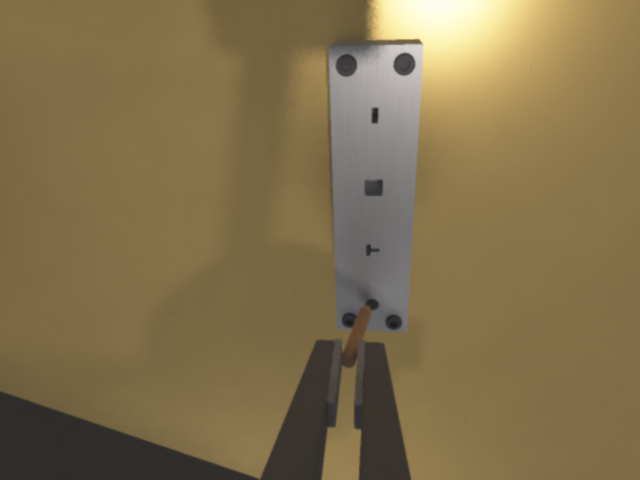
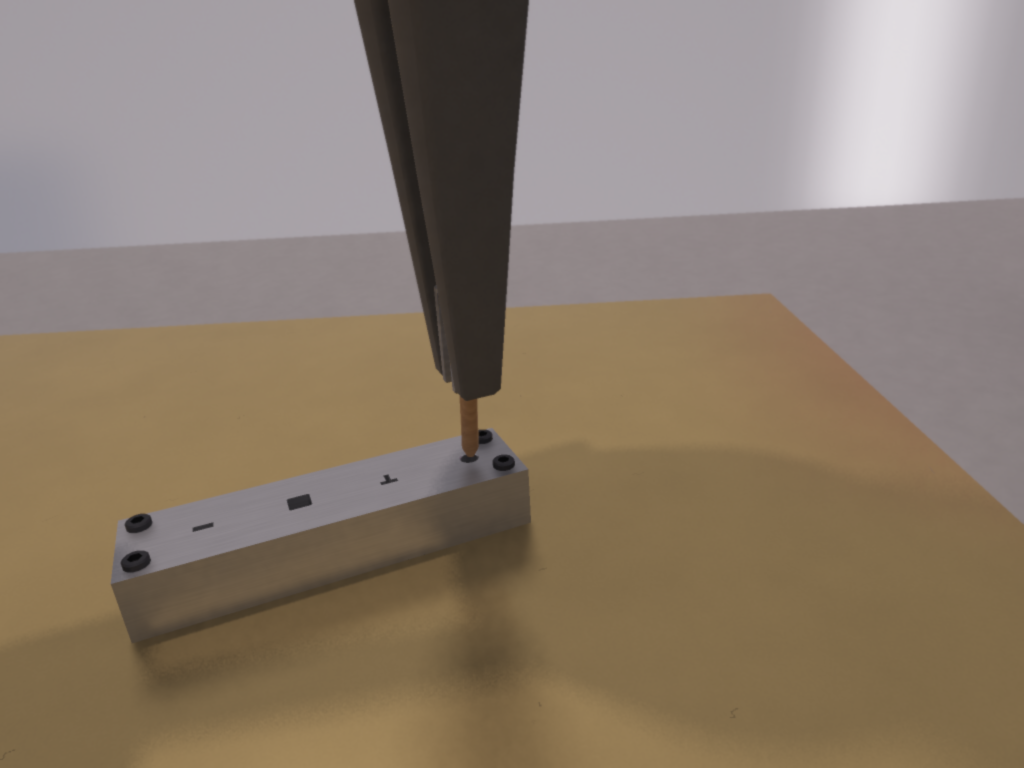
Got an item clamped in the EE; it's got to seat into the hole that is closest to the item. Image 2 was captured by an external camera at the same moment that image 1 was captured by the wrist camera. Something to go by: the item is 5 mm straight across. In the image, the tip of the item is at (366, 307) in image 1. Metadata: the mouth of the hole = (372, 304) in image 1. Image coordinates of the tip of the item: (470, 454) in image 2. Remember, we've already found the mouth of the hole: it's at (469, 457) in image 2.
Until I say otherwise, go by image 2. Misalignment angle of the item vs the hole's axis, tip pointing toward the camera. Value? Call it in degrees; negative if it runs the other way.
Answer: -10
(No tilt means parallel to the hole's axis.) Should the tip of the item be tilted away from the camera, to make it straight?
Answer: No
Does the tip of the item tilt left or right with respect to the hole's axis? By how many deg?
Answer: Left, 2 degrees
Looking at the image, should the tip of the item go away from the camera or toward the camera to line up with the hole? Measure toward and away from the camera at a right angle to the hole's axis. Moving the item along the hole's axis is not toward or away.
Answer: Away
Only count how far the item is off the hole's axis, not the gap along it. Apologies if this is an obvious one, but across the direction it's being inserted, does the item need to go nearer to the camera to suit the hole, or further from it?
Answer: further
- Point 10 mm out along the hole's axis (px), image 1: (371, 320)
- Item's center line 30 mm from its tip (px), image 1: (348, 358)
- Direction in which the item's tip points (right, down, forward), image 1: [0.29, -0.43, 0.86]
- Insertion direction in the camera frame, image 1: [0.11, -0.45, 0.88]
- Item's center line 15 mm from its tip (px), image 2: (469, 414)
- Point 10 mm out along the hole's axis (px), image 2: (466, 428)
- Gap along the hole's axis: 0.0022 m
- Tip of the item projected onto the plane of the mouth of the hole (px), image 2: (471, 460)
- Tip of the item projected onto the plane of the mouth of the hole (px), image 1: (367, 304)
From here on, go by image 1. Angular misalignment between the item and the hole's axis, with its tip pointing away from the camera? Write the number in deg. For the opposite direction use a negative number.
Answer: 1
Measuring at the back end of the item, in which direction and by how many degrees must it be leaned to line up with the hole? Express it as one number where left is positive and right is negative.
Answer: -10°
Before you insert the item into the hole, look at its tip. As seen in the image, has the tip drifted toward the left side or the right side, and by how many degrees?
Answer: The right side, 10 degrees
